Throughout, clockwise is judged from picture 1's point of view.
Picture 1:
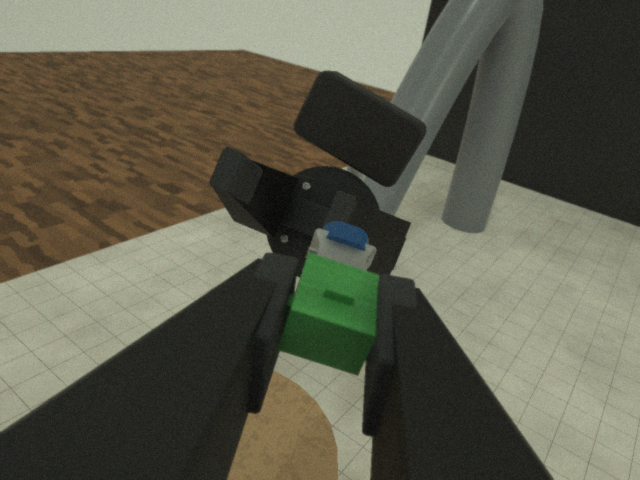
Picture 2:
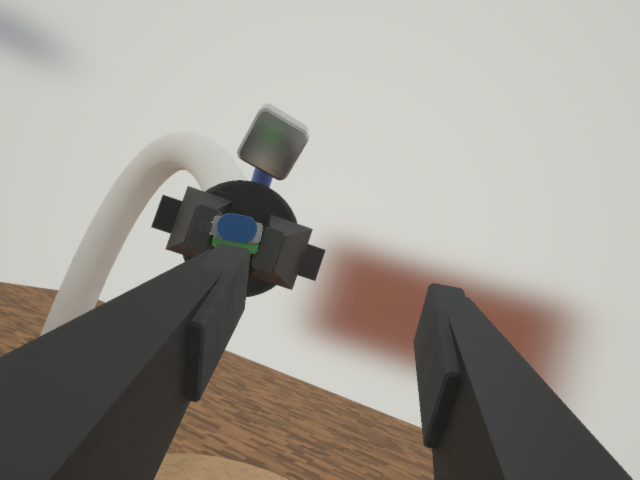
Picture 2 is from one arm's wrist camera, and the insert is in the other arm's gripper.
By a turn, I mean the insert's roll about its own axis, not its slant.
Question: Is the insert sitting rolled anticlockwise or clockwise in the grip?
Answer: Clockwise
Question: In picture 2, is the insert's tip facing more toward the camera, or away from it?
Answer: Toward
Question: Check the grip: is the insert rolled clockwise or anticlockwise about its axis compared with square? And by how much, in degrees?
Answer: 8.8° clockwise
